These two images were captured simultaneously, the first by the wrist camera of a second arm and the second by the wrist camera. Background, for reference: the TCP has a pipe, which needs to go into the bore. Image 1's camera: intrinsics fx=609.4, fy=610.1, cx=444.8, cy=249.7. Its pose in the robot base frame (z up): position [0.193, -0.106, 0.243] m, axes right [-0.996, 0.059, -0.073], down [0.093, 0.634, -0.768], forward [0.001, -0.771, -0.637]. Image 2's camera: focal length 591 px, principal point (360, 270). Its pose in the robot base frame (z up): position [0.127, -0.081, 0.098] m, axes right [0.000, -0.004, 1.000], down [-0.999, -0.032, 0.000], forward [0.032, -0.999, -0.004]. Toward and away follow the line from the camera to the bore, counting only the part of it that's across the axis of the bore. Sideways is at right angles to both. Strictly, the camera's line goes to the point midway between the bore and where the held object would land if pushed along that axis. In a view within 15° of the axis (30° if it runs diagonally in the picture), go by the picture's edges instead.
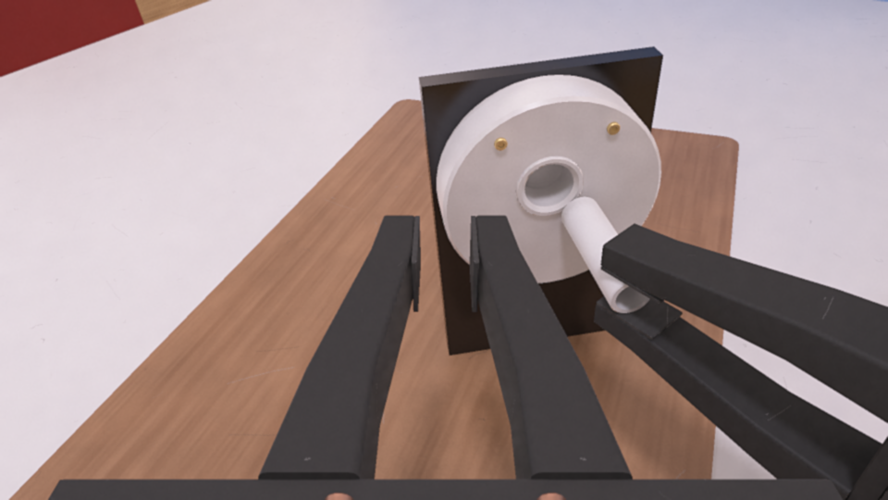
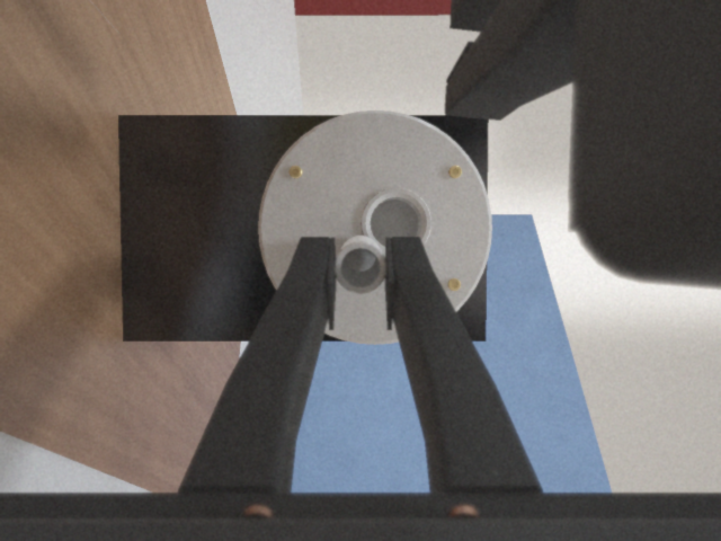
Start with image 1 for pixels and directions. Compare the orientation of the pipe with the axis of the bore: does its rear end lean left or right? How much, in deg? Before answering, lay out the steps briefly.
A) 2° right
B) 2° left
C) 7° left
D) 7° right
Leading end at (579, 213)
30 mm back along its center line: (609, 260)
If it were straight, that would be at (606, 261)
The difference has a component of 3.2 px right
At about 2.88 px/mm, that's 3.2 / 2.88 = 1.1 mm
Its rear end leans asin(1.1 / 30) = 2° that way, so its leading end points left
So: A
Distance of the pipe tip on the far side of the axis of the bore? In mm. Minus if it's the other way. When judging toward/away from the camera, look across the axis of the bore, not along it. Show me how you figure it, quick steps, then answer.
Leading end at (579, 213), bore at (550, 188)
Gap along the axis ≈ 0.9 mm
Pushed straight in, it lands at (579, 211)
Its miss has a component of 34.1 px farther from the camera
Scale that way ≈ 2.0 px/mm
Offset = 34.1 / 2.0 = 17.0 mm
So: +17.0
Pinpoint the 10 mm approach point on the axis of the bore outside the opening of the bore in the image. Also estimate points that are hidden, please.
(557, 203)
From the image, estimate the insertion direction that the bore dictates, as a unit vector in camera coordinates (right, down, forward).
[-0.14, -0.62, 0.77]
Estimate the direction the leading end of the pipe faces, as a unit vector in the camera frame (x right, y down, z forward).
[-0.18, -0.61, 0.77]
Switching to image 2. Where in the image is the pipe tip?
(360, 256)
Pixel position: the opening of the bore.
(396, 223)
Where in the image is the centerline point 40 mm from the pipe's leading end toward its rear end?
(360, 265)
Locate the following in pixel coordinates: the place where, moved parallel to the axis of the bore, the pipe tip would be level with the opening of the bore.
(360, 256)
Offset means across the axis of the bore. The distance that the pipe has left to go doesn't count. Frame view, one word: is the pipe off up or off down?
down
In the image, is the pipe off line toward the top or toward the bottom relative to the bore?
Toward the bottom
